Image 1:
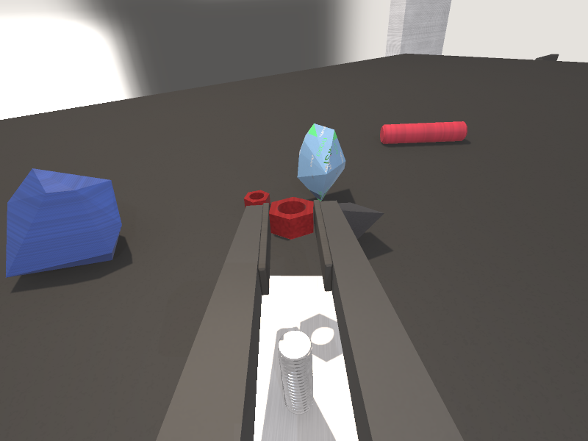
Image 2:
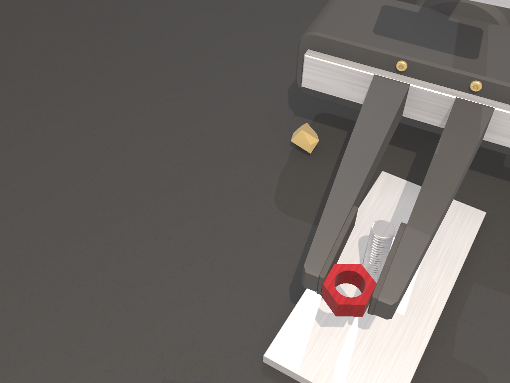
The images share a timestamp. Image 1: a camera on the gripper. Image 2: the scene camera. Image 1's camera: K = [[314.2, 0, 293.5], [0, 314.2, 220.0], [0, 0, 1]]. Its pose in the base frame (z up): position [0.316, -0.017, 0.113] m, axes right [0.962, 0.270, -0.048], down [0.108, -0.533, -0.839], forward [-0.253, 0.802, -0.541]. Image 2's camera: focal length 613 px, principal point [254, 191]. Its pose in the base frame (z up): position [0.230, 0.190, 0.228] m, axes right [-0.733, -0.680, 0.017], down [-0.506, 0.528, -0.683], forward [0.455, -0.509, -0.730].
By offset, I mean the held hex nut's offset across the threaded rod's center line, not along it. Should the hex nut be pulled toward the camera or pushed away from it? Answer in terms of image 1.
pulled
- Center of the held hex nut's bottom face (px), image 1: [292, 227]
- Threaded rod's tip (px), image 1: [294, 344]
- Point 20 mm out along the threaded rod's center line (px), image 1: [290, 293]
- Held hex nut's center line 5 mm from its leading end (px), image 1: [292, 215]
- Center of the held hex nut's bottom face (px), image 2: [347, 296]
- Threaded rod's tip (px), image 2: [383, 228]
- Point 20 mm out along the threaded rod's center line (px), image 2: [392, 195]
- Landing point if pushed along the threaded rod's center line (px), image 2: [343, 312]
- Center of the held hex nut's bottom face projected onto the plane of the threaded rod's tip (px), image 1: [294, 247]
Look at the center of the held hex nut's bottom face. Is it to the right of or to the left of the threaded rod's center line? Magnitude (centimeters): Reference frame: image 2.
0.7 cm left
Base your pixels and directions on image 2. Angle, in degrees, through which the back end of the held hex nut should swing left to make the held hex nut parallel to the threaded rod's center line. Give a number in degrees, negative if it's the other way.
0
